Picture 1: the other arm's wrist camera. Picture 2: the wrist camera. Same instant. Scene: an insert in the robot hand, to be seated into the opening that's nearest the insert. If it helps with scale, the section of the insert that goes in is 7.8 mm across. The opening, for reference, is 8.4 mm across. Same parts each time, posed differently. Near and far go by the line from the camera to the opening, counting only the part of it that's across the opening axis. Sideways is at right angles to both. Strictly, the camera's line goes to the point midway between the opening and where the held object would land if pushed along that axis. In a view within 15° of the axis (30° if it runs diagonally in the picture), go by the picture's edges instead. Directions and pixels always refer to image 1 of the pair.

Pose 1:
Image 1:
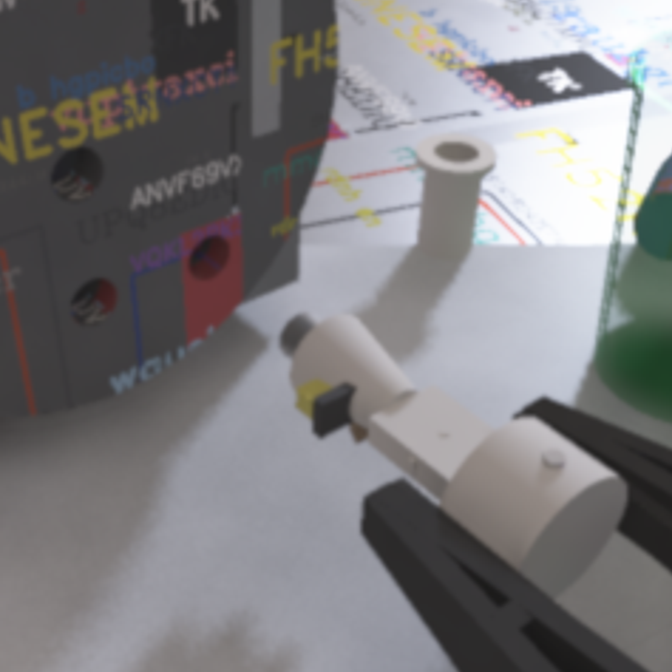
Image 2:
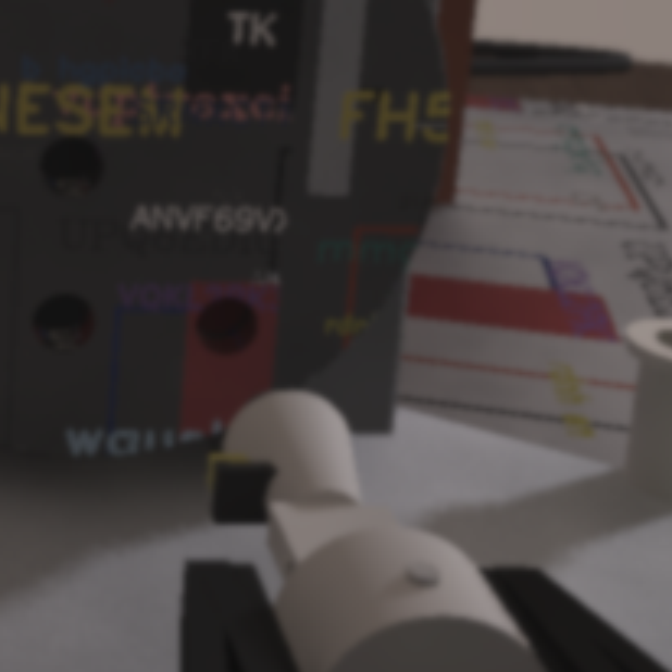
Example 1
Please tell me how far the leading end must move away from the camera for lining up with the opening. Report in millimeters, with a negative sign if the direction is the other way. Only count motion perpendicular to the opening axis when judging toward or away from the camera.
-1.8
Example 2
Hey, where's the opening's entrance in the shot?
[209, 257]

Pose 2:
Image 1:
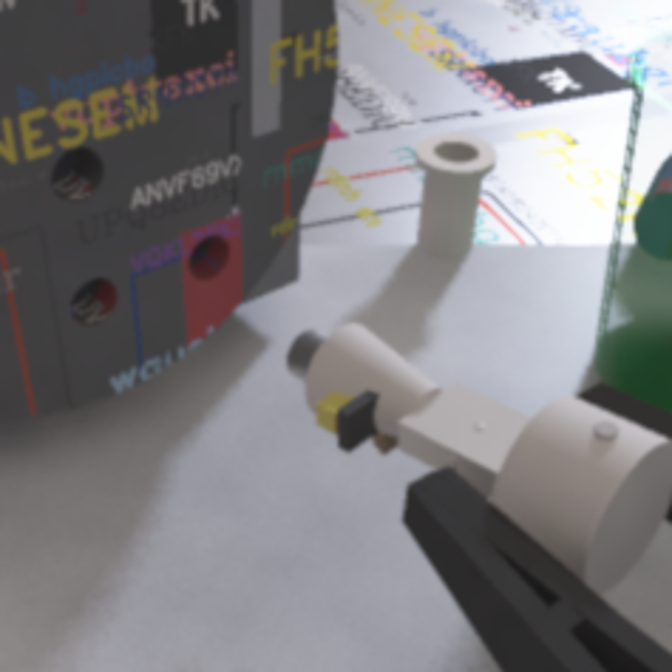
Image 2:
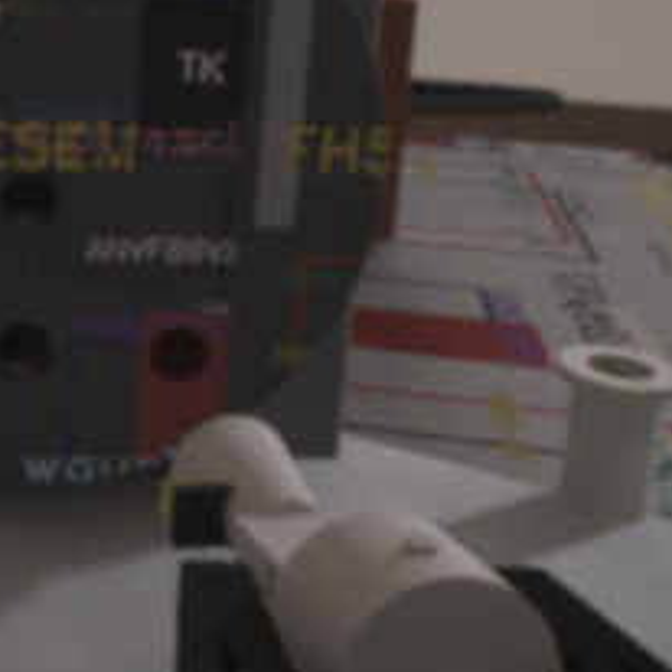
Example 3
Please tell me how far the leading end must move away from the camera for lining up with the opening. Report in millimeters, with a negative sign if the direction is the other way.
+1.6
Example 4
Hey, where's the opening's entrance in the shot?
[209, 257]

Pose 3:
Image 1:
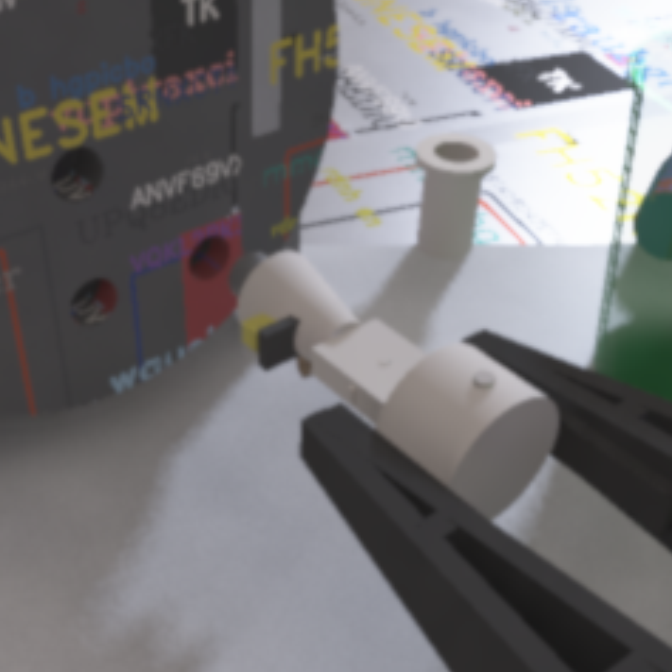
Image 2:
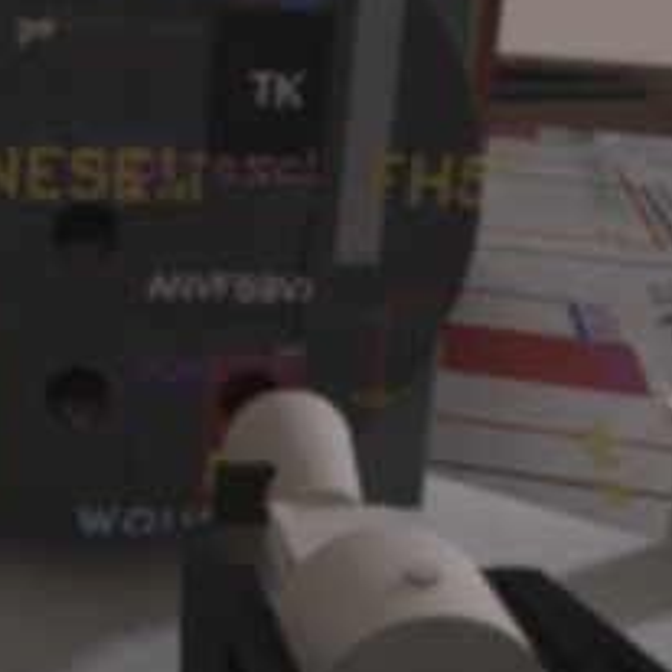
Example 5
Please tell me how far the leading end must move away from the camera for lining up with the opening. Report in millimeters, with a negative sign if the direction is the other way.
+2.0
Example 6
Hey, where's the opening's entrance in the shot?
[209, 257]

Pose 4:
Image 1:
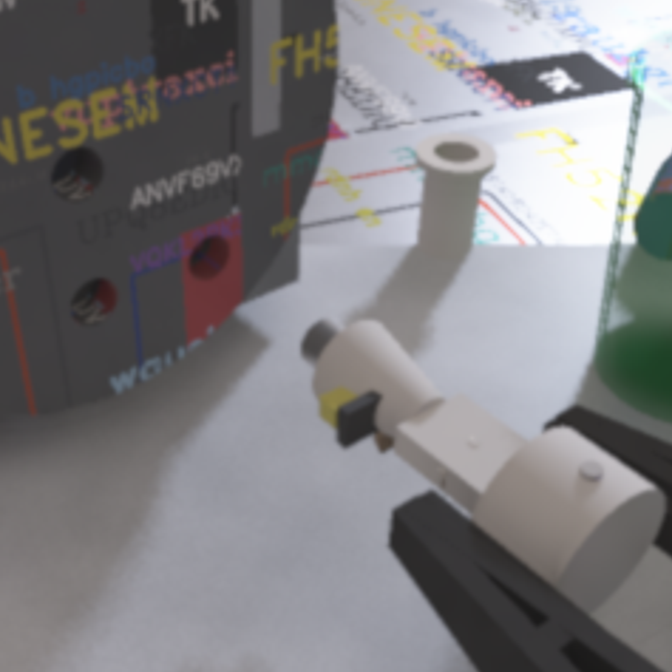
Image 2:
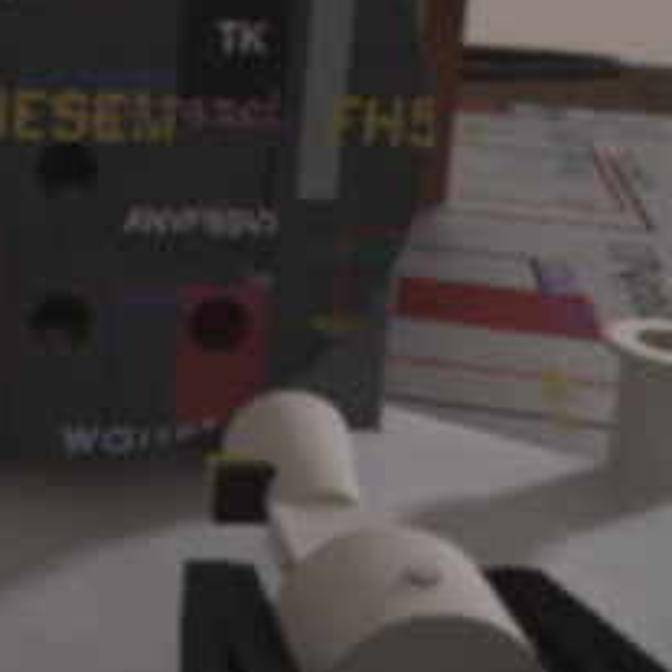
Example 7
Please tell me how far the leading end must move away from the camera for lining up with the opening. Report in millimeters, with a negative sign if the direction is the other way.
-0.1
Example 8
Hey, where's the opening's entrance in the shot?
[209, 257]

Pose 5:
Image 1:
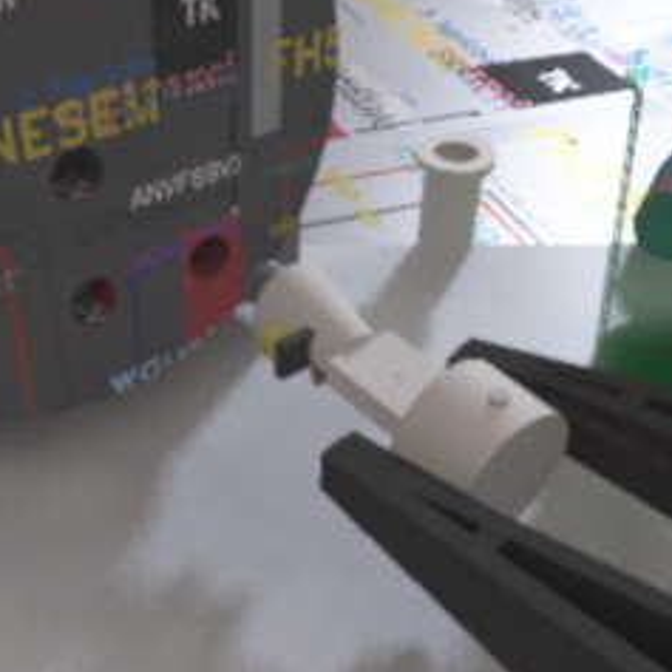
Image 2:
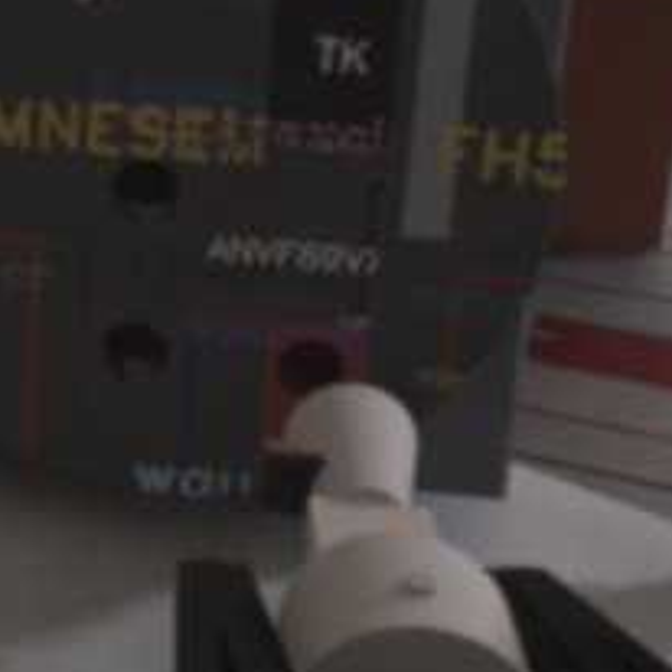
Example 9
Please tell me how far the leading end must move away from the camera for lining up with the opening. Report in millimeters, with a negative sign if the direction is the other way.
-2.0
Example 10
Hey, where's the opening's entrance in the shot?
[209, 257]

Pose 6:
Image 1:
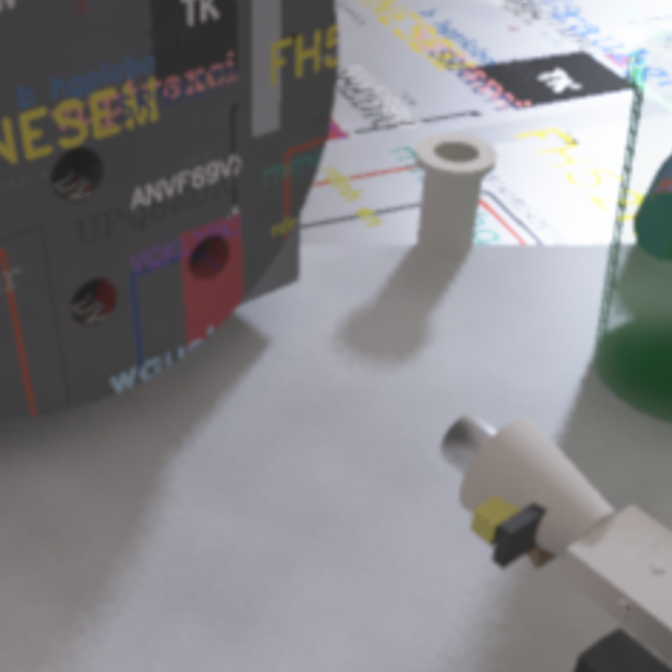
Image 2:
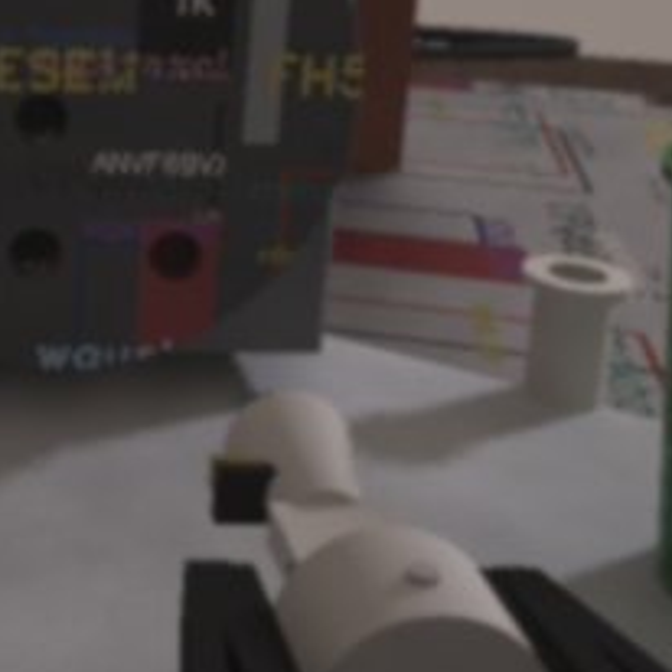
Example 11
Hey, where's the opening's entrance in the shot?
[209, 257]
